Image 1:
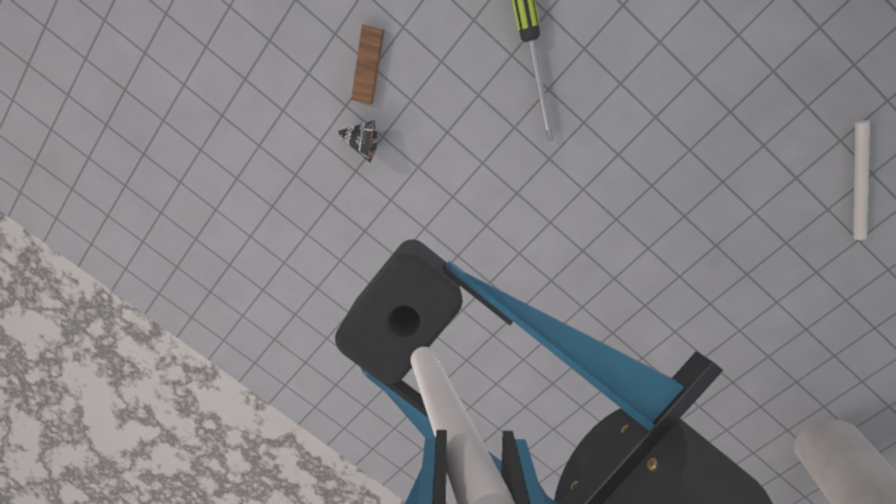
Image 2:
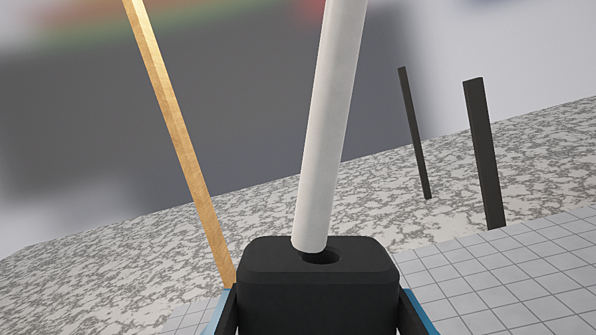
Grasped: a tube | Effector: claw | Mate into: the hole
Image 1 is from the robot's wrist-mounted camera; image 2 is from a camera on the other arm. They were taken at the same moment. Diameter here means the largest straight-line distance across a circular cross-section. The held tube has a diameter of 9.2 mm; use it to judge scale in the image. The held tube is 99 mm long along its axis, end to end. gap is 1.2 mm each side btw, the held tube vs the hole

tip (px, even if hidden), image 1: (423,359)
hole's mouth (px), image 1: (404,322)
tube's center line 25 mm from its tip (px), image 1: (432,380)
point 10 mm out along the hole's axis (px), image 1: (403,330)
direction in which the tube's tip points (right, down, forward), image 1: [-0.16, -0.06, 0.99]
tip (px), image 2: (307,245)
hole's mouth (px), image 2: (320,254)
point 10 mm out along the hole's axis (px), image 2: (320,222)
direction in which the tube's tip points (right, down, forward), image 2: [-0.14, 0.97, 0.22]
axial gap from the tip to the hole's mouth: 8 mm
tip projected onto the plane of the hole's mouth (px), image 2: (307,274)
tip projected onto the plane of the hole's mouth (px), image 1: (423,351)
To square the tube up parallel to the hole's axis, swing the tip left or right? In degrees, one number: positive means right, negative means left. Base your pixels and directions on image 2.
8
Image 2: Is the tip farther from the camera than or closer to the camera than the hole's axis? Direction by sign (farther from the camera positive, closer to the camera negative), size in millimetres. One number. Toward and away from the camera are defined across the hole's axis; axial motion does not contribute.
-13
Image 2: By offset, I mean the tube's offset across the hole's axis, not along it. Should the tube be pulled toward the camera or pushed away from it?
pushed
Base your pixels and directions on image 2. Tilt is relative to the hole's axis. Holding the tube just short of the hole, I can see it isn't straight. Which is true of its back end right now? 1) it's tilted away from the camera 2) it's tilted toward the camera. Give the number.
2
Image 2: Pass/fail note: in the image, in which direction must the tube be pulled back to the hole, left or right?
Right
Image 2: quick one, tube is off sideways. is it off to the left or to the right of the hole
to the left
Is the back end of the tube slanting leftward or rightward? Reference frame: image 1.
It slants rightward.
